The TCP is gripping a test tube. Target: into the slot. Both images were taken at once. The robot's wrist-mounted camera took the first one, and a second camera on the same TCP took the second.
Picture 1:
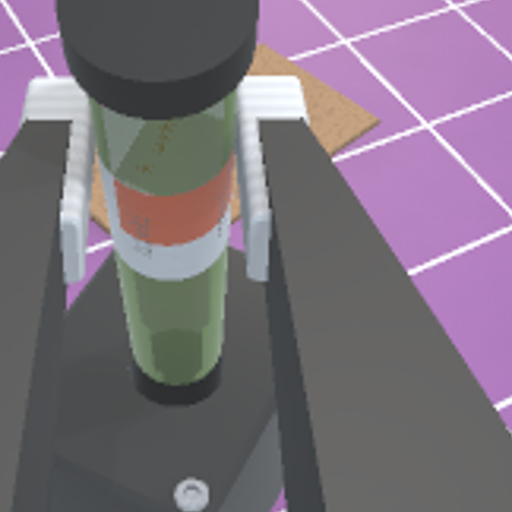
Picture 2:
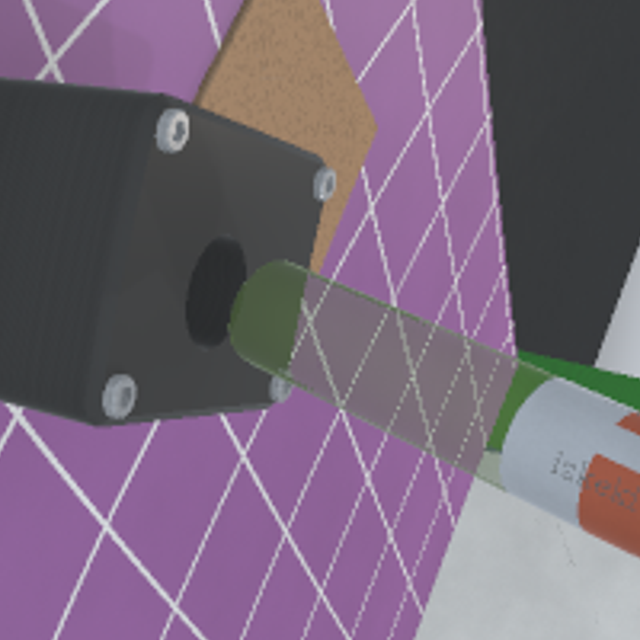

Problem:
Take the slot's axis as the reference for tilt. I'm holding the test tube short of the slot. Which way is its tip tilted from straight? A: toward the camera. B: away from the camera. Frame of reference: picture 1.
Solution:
B
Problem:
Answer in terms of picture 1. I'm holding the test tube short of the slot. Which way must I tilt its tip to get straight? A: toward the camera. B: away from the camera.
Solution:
A
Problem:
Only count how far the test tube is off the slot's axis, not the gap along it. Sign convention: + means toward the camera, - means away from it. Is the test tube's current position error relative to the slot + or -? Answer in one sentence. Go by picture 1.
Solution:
The error is +.
